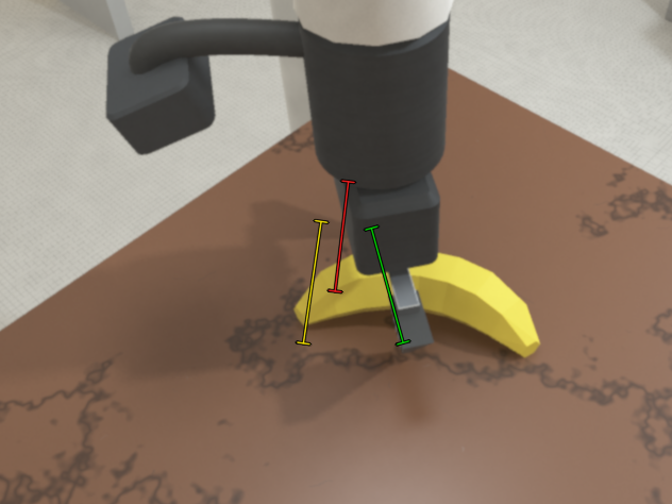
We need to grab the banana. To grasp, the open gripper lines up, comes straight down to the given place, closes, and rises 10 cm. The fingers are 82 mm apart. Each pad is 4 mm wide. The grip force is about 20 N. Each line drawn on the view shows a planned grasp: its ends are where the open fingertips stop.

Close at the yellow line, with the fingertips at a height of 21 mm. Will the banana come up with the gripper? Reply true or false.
false
